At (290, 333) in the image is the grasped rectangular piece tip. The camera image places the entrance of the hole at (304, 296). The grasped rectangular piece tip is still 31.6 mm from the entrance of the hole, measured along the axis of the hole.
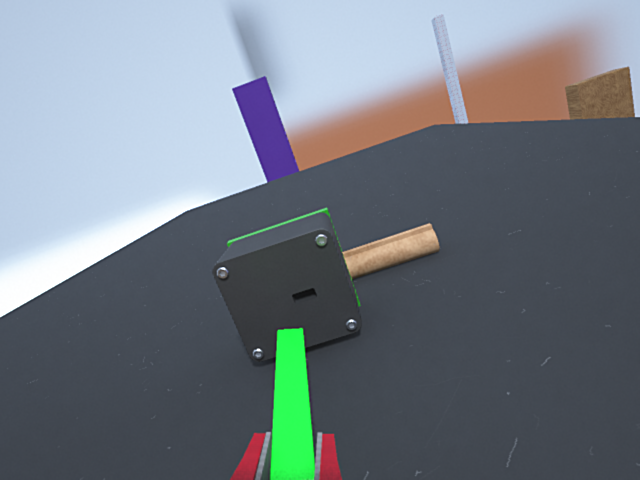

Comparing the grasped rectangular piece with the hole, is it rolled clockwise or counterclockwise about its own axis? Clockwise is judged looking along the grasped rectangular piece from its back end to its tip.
Clockwise
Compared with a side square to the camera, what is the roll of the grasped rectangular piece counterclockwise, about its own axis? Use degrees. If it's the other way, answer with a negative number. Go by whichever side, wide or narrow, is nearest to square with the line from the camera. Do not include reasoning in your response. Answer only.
2
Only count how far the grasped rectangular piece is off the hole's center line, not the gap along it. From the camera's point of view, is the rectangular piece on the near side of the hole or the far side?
The far side.
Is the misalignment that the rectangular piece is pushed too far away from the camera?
Yes
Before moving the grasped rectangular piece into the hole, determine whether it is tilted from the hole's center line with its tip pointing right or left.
Left
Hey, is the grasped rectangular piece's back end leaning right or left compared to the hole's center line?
Right
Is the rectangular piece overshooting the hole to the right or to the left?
left
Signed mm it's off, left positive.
4.3 mm
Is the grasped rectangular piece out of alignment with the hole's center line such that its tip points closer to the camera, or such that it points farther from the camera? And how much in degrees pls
Farther, 3°
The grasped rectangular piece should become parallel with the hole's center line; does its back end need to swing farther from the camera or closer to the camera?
Farther
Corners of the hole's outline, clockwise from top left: (291, 294), (314, 287), (317, 297), (295, 304)
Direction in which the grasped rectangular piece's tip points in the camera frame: [-0.09, -0.23, 0.97]
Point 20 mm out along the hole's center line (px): (302, 314)
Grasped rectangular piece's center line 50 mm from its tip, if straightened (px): (278, 416)
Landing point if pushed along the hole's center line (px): (295, 302)
